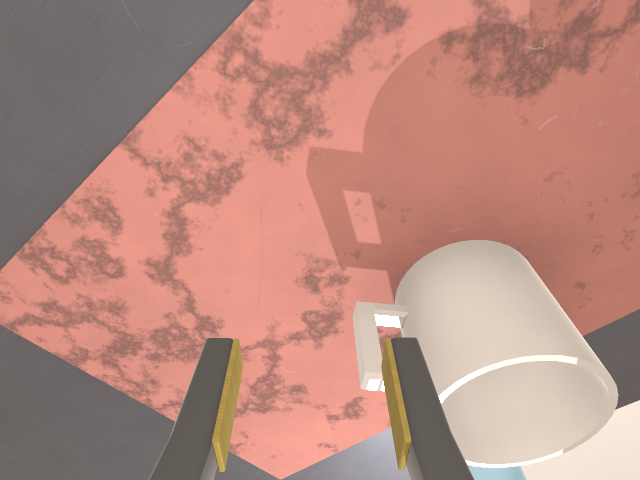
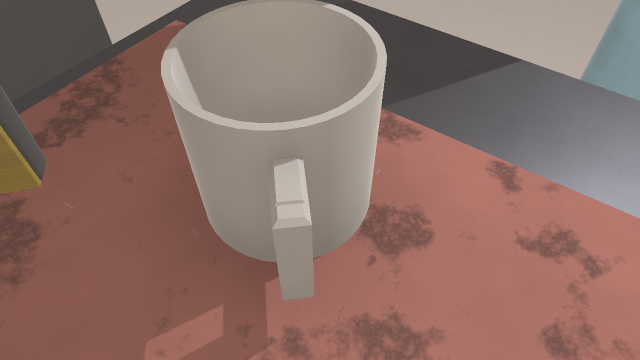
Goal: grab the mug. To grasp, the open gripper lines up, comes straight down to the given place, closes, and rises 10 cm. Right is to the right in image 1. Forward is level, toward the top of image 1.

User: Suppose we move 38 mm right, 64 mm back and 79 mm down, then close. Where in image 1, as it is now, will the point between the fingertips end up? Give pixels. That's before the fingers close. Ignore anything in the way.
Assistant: (382, 320)

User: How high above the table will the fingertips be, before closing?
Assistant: 26 mm

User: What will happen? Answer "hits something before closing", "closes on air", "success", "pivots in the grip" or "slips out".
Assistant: success
